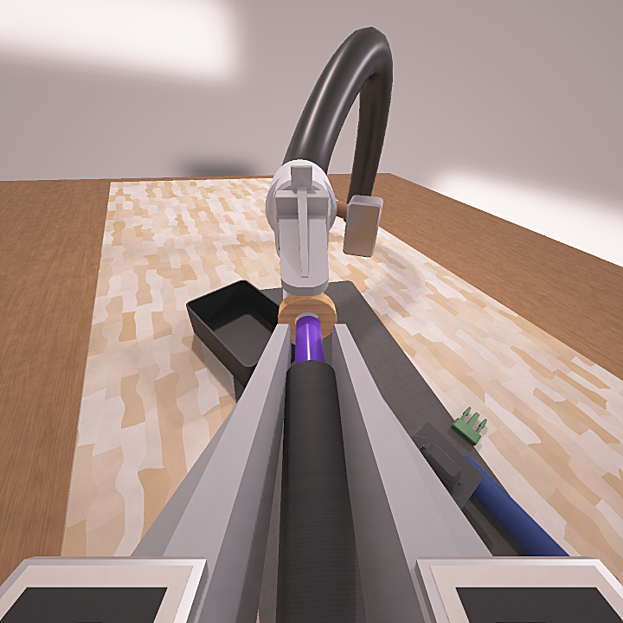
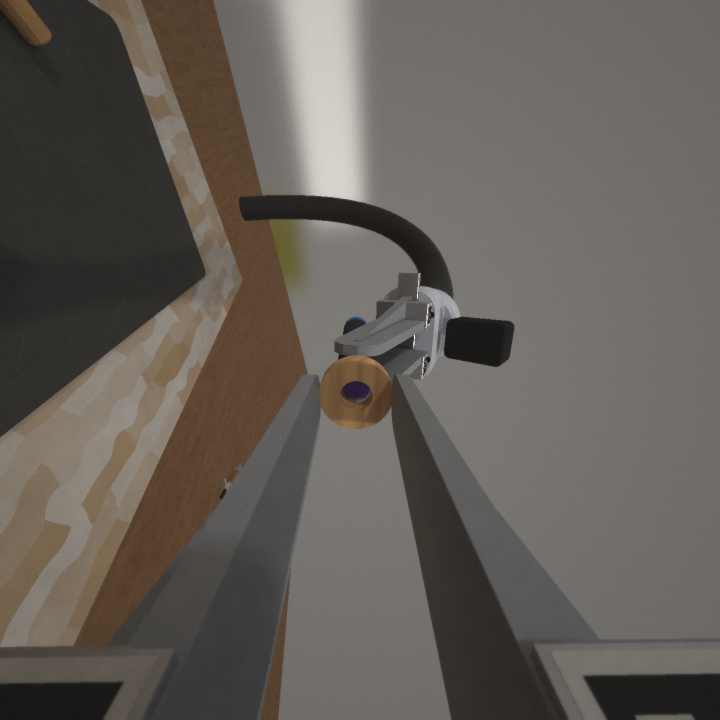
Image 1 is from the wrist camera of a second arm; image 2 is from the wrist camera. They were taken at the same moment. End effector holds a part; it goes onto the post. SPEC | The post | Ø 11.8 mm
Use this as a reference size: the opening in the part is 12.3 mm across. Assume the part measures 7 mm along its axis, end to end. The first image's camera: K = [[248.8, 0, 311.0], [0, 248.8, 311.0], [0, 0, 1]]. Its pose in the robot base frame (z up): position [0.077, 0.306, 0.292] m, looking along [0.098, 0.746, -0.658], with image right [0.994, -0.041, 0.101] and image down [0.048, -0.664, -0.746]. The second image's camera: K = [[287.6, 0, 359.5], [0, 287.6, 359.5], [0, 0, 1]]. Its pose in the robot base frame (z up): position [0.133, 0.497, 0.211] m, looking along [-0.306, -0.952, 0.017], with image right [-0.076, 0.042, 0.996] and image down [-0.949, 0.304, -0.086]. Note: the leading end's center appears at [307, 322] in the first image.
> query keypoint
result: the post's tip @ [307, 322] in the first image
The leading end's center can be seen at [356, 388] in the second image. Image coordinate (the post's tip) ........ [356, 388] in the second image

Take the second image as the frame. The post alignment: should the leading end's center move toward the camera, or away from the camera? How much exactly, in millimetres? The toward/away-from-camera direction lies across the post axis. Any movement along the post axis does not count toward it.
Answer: Toward, 0.1 mm
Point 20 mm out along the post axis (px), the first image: [306, 297]
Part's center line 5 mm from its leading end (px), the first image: [307, 315]
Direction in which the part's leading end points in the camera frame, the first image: [0.04, 0.64, -0.76]
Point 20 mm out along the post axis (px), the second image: [356, 412]
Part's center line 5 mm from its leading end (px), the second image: [356, 394]
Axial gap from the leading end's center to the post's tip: 0.2 mm
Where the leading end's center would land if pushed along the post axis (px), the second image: [356, 388]
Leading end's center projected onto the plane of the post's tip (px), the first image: [307, 322]

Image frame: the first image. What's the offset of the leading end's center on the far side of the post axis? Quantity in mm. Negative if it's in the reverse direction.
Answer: 0.0
